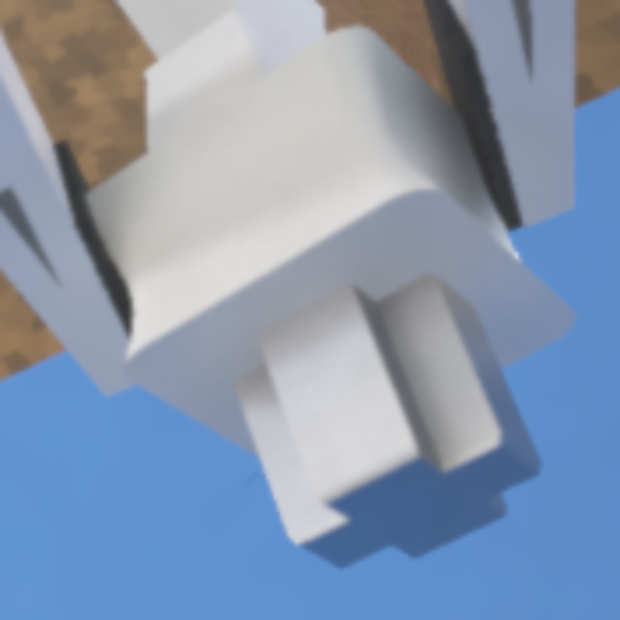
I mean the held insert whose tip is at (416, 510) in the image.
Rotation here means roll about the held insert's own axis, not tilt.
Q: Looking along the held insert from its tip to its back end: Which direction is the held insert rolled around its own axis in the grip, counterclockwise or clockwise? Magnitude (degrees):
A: counterclockwise, 16 deg
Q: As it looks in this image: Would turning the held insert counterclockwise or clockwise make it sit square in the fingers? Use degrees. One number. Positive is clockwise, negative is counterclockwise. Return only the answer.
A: 16
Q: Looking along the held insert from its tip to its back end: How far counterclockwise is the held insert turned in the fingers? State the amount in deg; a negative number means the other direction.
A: 16
